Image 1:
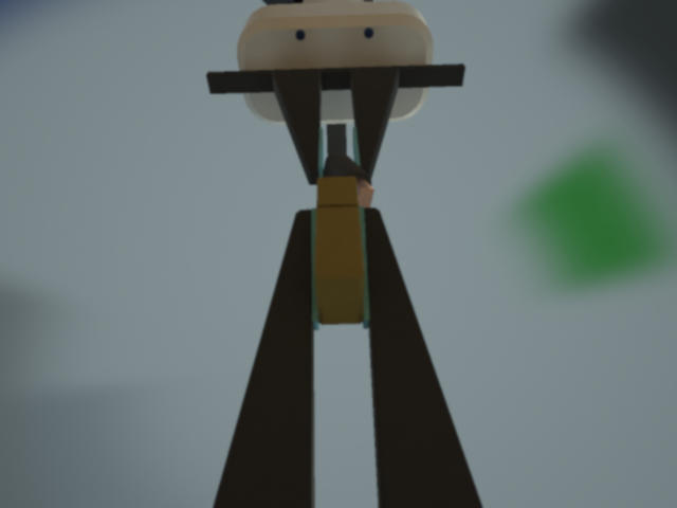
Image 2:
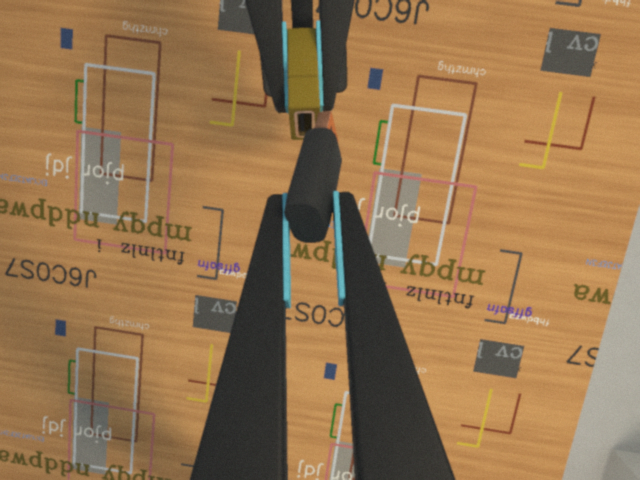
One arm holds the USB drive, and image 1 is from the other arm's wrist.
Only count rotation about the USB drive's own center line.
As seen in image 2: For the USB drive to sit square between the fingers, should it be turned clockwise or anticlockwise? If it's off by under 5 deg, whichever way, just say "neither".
Clockwise

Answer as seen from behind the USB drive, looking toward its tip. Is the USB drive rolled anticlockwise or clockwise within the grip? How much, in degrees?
Anticlockwise, 13 deg
